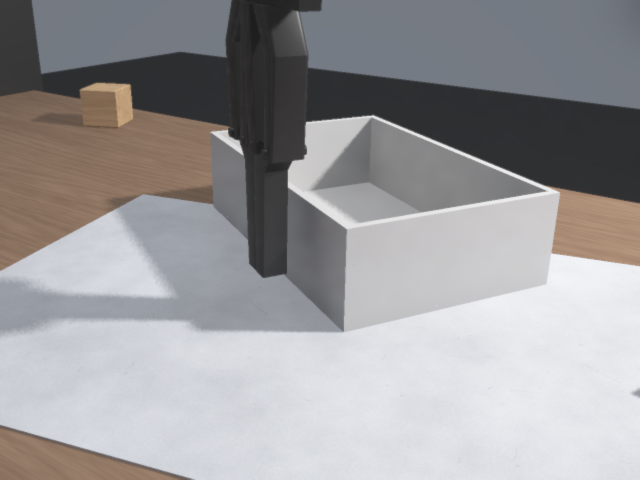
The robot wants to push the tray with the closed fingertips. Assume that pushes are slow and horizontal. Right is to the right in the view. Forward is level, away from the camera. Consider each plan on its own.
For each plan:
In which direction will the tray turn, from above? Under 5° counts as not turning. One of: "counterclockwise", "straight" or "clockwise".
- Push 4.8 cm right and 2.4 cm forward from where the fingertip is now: counterclockwise
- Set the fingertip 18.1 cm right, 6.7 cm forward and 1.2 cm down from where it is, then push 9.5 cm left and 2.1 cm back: clockwise
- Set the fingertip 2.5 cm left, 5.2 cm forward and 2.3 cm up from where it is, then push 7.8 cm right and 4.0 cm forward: straight
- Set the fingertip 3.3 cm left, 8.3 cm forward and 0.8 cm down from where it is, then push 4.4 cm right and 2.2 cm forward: clockwise
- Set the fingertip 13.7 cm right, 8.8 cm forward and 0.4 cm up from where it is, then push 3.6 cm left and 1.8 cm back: clockwise
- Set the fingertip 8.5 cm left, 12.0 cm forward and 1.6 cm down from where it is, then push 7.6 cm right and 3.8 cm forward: clockwise
